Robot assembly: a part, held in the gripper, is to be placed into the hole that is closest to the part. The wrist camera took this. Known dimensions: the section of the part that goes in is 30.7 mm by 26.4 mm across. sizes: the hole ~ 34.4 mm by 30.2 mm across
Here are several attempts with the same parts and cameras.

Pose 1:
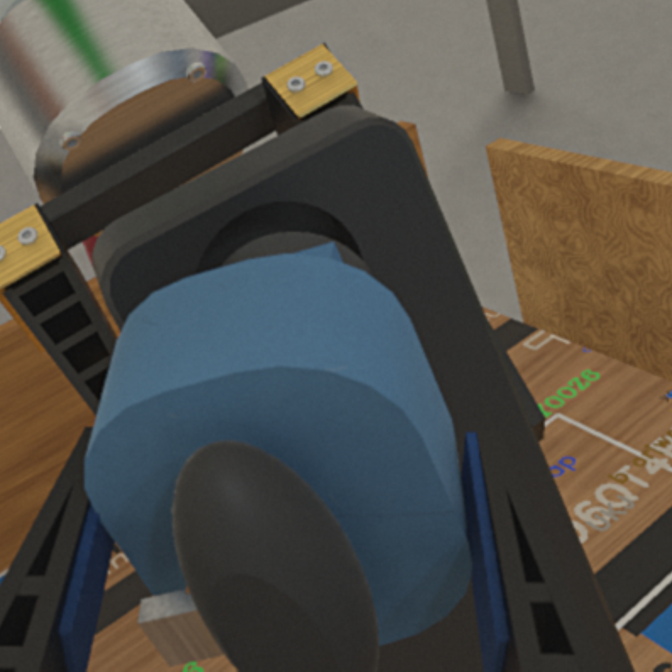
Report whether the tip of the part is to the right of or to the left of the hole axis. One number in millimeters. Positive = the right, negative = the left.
-1
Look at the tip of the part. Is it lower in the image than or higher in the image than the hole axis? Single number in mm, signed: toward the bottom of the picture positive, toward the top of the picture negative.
-3
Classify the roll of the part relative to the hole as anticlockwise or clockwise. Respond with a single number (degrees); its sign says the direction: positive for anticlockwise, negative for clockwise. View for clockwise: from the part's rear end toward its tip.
-1
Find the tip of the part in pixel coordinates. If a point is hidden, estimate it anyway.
(295, 297)
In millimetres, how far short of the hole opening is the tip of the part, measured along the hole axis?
13 mm

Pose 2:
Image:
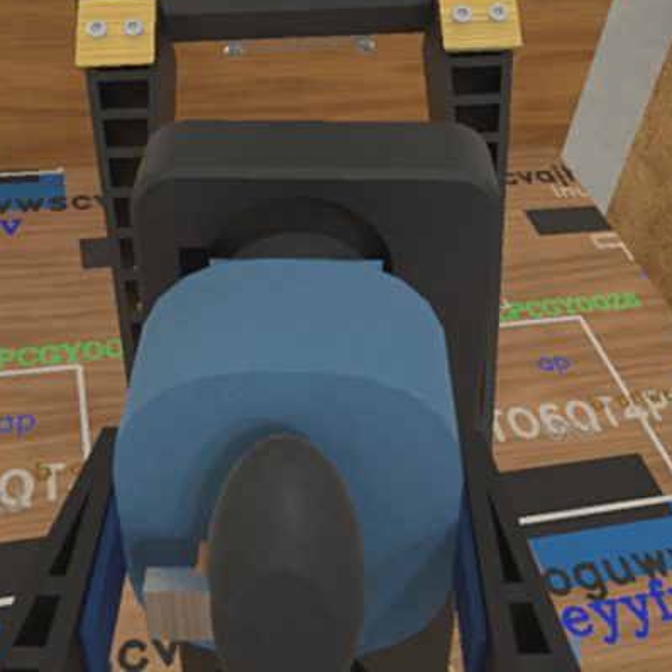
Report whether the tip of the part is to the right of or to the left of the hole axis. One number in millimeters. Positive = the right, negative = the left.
0
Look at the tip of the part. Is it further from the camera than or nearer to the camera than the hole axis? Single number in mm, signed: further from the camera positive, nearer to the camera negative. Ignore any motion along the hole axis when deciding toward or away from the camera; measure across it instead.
0
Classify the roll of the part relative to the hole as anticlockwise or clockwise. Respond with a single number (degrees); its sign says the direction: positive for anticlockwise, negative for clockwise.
0
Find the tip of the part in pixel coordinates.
(298, 297)
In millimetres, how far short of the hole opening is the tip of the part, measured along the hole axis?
6 mm

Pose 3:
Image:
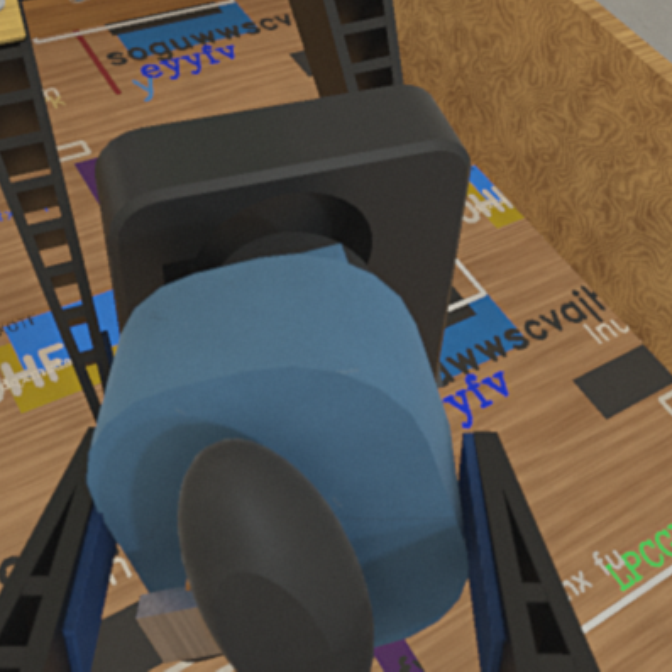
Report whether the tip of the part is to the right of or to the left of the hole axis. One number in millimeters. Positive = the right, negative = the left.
0
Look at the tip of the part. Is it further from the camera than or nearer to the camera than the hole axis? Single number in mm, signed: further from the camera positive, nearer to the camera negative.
1
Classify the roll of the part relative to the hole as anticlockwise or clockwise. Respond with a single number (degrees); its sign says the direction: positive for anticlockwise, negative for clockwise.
17
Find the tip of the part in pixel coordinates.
(295, 297)
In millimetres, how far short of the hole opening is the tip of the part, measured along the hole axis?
7 mm

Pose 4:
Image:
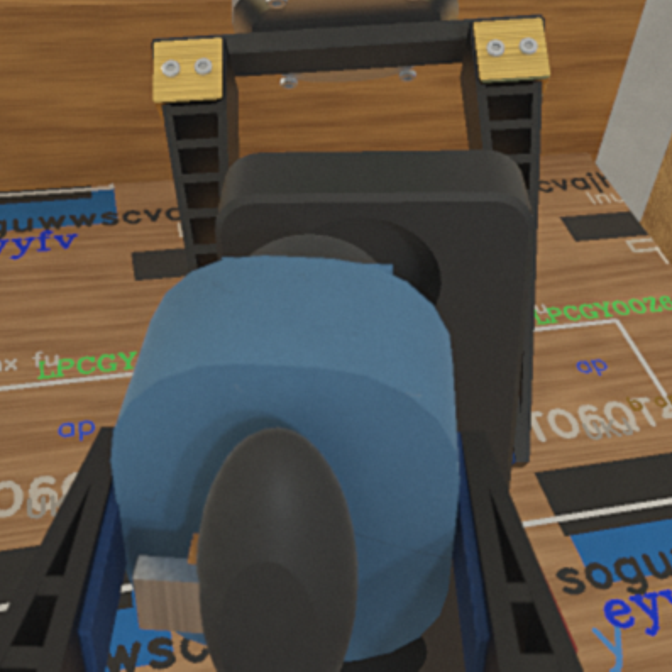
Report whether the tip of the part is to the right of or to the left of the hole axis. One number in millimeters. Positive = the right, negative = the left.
-8
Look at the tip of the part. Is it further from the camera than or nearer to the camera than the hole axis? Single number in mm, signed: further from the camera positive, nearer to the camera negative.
-17
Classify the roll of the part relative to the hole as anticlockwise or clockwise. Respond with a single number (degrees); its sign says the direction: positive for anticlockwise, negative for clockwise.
-2
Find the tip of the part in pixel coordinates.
(312, 301)
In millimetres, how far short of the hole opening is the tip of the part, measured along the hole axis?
27 mm
